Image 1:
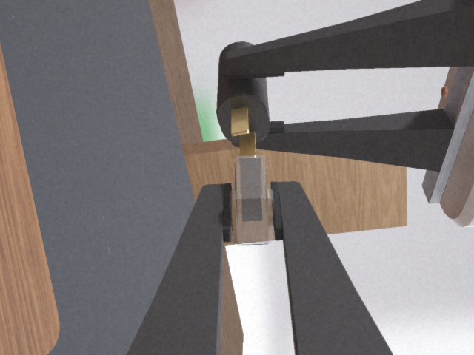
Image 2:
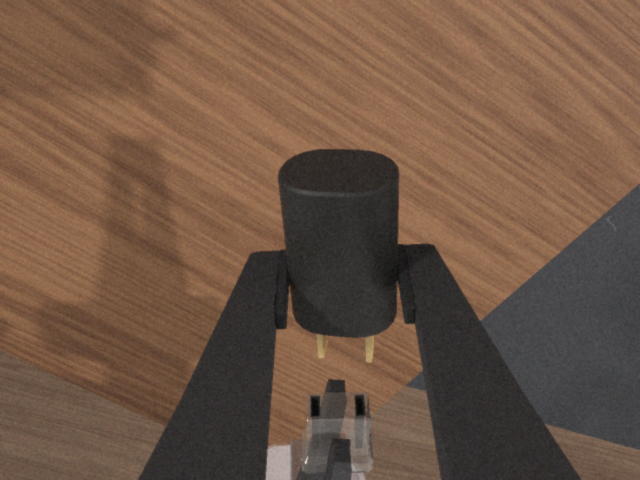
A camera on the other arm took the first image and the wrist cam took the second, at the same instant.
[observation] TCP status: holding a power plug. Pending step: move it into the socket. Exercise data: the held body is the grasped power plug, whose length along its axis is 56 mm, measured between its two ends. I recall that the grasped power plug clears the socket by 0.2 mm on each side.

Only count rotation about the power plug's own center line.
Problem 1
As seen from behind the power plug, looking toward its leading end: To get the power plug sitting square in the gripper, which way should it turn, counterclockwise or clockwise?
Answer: counterclockwise

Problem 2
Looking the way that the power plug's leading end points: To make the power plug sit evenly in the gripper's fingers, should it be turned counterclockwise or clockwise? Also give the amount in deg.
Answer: counterclockwise, 10°
